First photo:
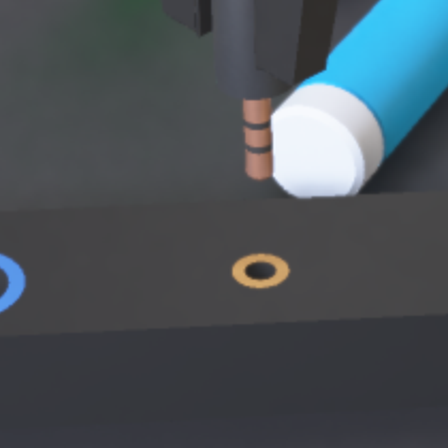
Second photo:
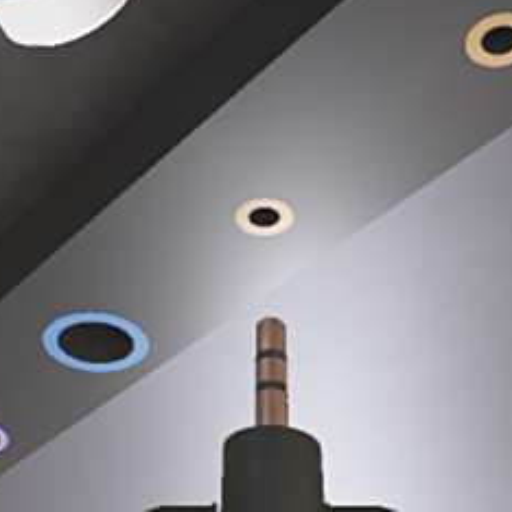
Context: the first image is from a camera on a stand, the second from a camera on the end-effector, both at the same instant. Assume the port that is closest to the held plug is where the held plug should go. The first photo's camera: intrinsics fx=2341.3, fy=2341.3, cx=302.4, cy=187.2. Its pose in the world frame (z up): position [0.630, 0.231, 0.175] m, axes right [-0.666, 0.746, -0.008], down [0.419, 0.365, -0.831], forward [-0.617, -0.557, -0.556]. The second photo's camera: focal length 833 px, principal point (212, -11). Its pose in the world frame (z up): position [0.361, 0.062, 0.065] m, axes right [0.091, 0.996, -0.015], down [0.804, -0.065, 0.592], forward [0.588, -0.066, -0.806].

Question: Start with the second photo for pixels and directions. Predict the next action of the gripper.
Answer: It's lined up and straight, so push it straight in.
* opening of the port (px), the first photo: (260, 270)
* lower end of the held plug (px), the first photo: (260, 174)
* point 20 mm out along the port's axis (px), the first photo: (257, 142)
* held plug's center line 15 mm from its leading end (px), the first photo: (255, 72)
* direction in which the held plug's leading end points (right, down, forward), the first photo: [0.03, 0.84, 0.54]
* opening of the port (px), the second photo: (264, 217)
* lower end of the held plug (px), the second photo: (270, 322)
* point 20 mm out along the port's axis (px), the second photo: (270, 364)
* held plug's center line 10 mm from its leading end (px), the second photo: (271, 409)
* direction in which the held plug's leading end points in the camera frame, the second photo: [0.05, -0.59, 0.80]
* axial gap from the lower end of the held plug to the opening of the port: 15 mm
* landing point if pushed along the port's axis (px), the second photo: (266, 216)
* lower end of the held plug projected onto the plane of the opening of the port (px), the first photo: (262, 271)
